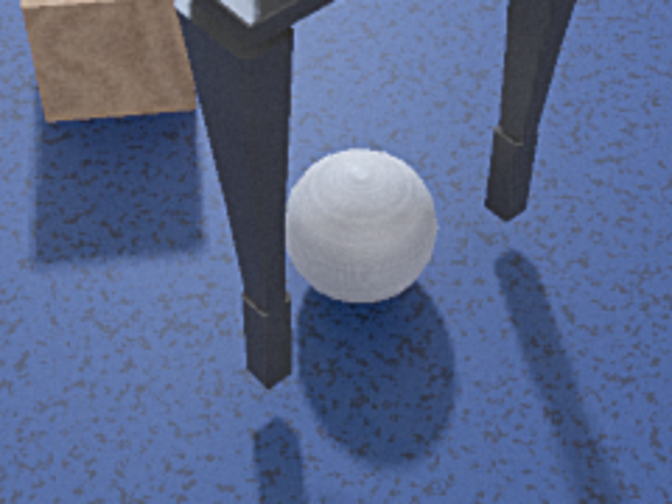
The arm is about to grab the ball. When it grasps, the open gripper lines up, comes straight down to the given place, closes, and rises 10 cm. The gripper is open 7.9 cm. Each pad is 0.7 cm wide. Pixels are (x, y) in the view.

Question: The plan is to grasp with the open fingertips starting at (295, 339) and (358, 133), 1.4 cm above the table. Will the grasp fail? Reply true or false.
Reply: false
